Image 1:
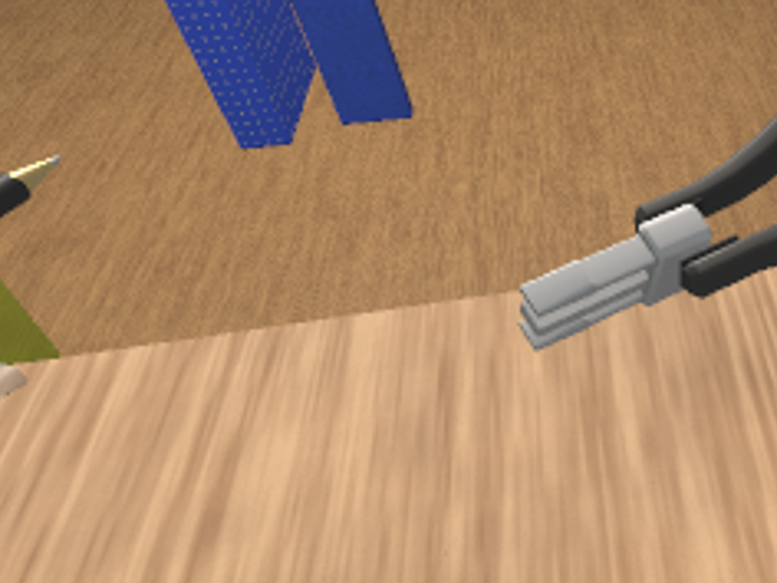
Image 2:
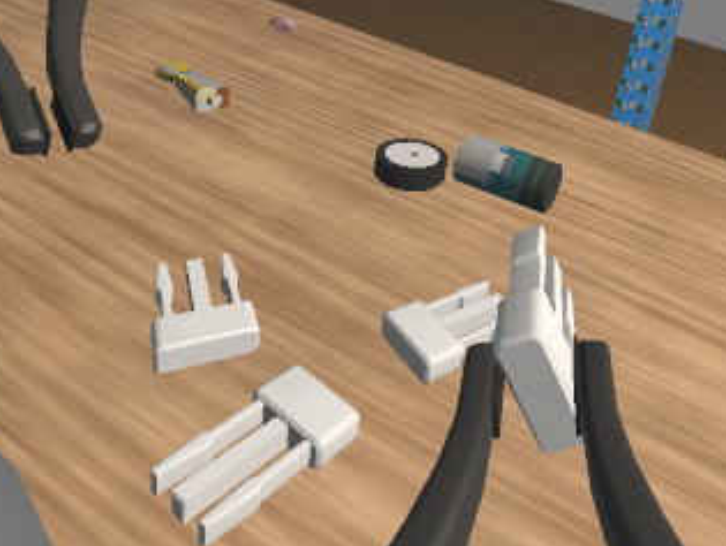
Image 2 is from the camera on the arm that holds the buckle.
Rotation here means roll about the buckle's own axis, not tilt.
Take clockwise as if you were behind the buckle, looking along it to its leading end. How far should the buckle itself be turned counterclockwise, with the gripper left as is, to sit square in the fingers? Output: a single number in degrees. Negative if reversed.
-19.1
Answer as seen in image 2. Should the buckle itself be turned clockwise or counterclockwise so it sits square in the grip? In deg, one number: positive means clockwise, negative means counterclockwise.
19.1
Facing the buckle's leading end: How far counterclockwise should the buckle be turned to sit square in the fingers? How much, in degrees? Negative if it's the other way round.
19.1
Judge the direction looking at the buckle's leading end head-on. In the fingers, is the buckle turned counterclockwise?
no
